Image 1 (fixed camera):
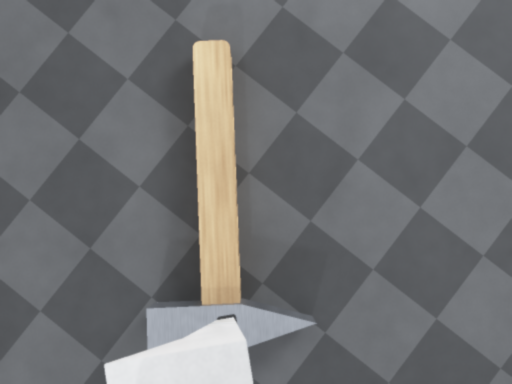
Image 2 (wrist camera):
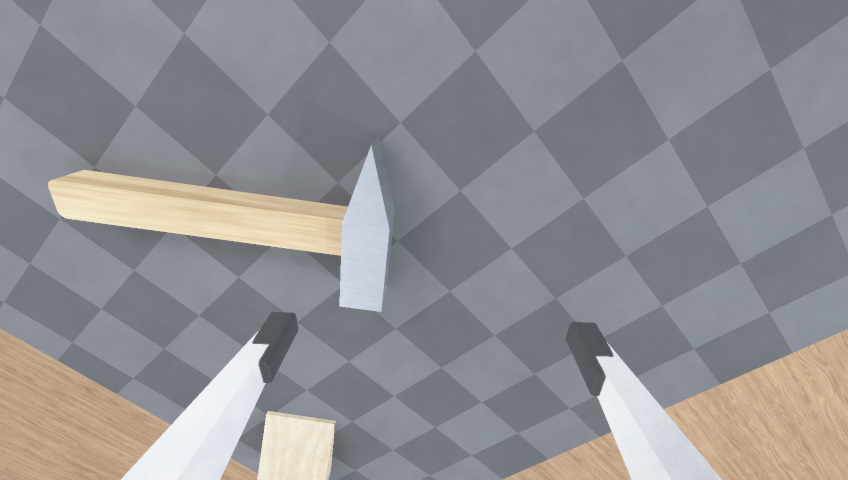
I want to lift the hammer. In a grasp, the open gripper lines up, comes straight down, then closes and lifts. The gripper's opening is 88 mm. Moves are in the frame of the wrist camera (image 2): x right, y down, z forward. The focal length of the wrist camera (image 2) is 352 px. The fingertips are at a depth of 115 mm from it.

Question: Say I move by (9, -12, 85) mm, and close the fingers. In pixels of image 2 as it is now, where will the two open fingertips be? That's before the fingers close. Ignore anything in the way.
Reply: (366, 265) and (522, 270)

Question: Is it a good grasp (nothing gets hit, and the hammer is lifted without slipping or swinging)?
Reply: No.
